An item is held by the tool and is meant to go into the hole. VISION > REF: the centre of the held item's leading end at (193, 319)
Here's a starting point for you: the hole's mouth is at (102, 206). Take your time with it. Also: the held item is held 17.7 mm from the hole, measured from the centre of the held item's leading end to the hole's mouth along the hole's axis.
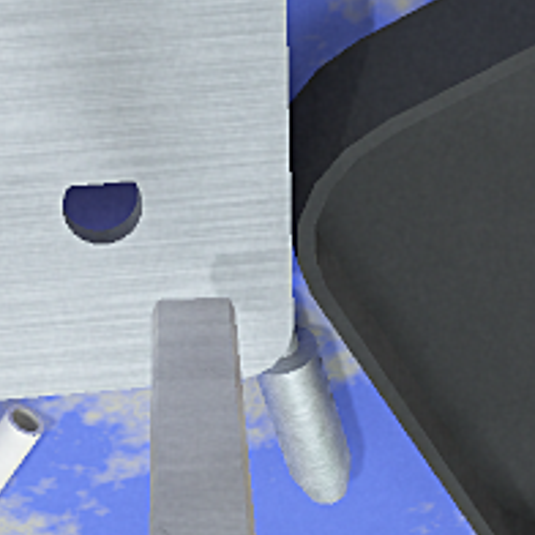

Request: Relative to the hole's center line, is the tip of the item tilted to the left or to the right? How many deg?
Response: right, 7 degrees

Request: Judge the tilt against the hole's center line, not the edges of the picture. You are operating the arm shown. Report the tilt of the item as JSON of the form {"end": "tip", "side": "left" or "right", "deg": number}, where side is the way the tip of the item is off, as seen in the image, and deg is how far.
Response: {"end": "tip", "side": "right", "deg": 7}

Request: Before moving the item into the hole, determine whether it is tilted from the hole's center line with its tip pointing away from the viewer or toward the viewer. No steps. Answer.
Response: toward

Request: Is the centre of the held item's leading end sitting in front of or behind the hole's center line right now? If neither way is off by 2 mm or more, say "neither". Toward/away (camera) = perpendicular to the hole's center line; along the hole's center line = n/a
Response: behind
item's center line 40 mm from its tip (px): (201, 515)
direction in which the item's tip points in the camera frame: [0.05, -0.47, 0.88]
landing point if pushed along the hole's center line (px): (176, 269)
